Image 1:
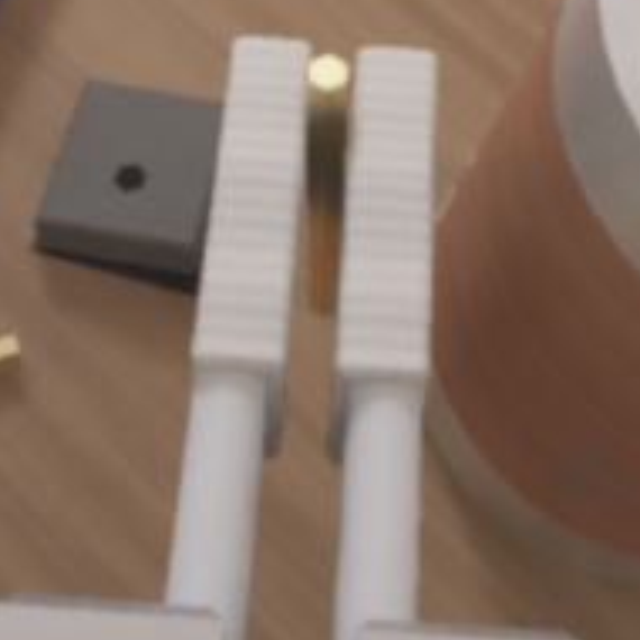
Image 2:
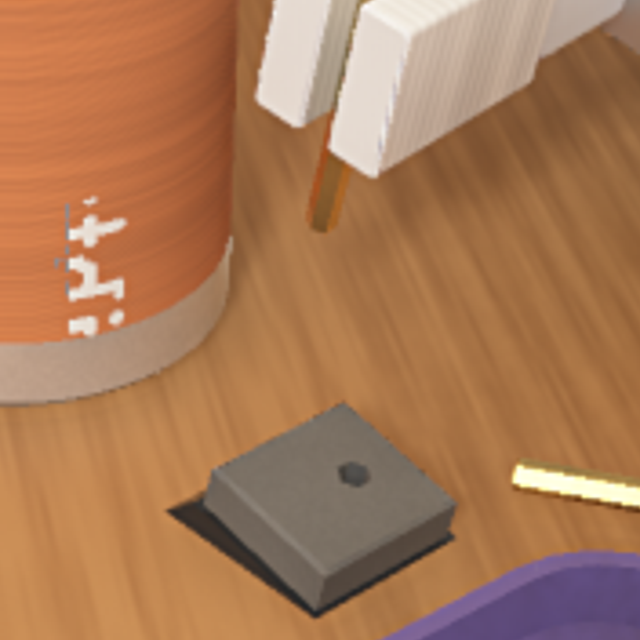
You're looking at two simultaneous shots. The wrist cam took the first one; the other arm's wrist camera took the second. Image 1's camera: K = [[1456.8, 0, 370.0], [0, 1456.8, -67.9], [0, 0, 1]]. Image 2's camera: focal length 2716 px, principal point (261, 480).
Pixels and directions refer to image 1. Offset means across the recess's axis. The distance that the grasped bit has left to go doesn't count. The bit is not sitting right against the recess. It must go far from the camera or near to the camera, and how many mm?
Far from the camera, by 23.7 mm.
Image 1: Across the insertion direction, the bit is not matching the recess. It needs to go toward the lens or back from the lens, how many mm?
Back from the lens, 23.7 mm.
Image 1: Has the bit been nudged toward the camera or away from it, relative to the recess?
Toward it
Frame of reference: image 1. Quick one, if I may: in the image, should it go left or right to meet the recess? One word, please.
left
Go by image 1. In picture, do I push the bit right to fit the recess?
No
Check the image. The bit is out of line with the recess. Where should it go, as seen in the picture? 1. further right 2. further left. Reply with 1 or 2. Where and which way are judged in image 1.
2
